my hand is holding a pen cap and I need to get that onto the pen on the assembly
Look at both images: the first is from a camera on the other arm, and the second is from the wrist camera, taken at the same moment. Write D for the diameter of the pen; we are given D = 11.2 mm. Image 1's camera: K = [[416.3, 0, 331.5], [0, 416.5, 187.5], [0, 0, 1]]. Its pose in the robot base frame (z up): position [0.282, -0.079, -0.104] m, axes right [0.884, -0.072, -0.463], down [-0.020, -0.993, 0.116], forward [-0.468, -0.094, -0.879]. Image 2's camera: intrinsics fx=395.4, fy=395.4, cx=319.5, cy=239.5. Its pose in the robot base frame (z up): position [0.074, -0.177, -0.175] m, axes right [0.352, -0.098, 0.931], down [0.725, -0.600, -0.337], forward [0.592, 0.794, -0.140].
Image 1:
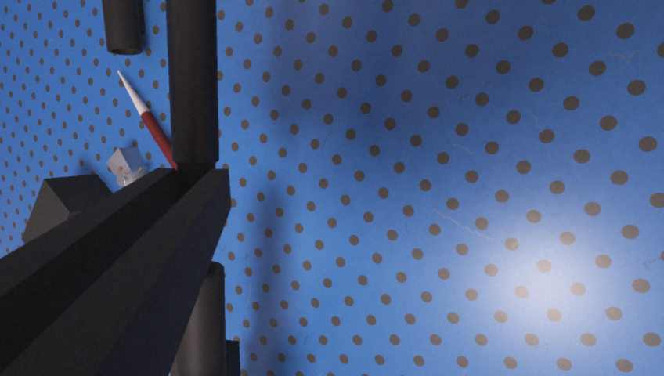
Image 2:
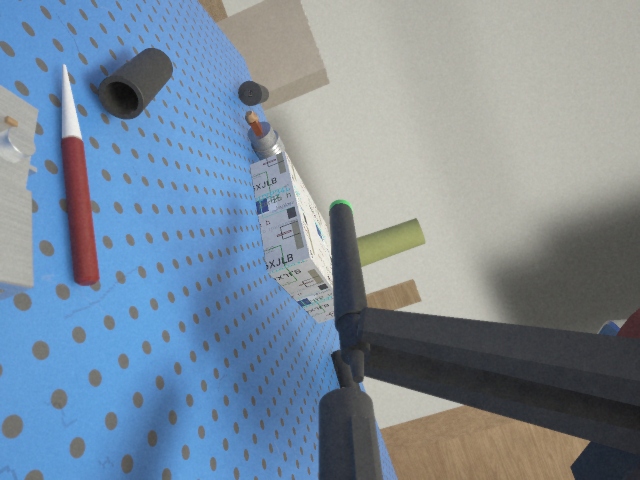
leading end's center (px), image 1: [199, 268]
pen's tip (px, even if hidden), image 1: [198, 241]
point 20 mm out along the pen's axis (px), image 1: [200, 301]
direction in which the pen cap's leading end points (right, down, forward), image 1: [0.04, -0.98, -0.20]
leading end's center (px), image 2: [345, 405]
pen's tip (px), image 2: [358, 379]
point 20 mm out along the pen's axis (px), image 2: [364, 438]
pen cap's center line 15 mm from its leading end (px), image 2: [349, 455]
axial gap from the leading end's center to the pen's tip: 11 mm
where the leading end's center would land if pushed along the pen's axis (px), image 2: [343, 374]
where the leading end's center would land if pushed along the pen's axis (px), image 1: [198, 236]
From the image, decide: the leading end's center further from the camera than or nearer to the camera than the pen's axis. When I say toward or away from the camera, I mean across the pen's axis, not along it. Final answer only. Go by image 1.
further
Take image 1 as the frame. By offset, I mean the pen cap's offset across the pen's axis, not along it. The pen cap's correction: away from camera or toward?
Toward the camera.
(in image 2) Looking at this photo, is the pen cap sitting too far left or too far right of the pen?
It's sitting too far left.
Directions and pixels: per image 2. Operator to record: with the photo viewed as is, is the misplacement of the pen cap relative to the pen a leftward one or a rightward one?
Leftward
